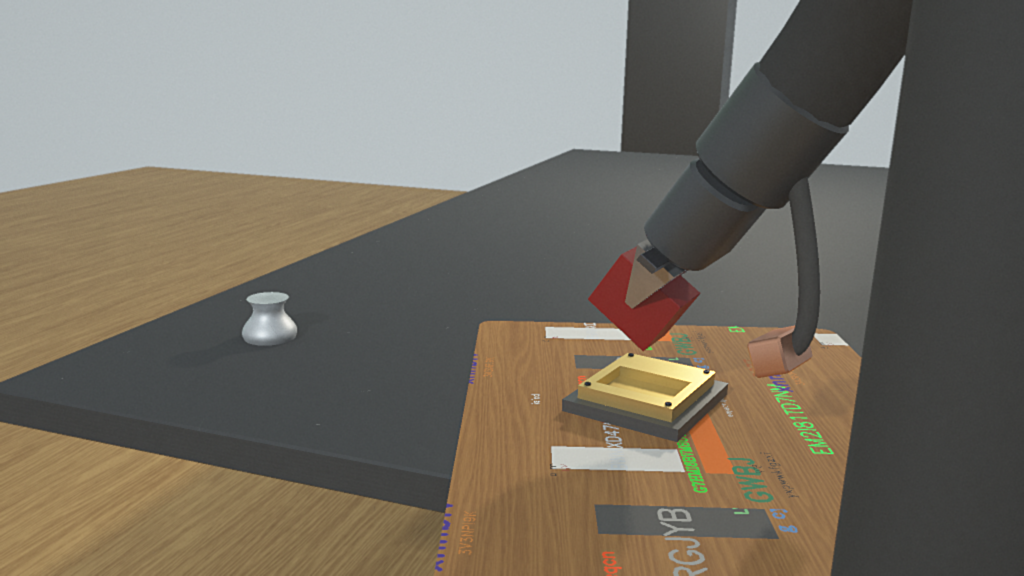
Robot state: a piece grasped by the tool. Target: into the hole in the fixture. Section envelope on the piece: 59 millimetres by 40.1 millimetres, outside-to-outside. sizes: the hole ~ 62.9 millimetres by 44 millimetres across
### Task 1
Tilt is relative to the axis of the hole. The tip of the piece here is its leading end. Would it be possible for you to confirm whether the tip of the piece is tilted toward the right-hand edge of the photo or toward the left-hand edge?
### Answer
It is tilted toward the left-hand edge.

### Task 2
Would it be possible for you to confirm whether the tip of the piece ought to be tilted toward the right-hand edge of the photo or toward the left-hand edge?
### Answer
It ought to be tilted toward the right-hand edge.

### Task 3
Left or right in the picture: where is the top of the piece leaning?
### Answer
Right

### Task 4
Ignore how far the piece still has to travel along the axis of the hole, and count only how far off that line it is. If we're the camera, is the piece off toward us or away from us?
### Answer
away from us

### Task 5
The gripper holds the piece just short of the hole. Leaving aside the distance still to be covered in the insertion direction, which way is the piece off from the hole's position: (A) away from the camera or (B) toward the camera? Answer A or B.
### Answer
A

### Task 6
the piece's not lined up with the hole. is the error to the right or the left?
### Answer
to the left

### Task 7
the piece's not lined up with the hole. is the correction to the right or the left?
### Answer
to the right

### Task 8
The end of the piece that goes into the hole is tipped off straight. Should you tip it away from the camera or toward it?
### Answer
toward
